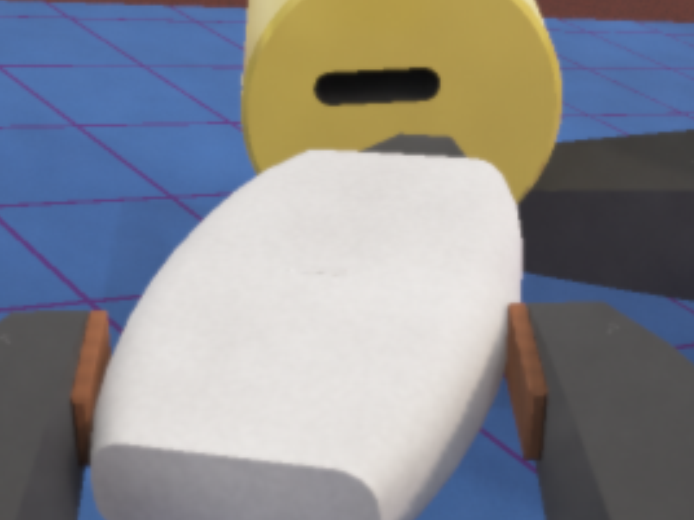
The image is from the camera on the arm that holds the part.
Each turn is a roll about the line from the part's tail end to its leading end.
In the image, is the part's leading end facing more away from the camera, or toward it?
Away
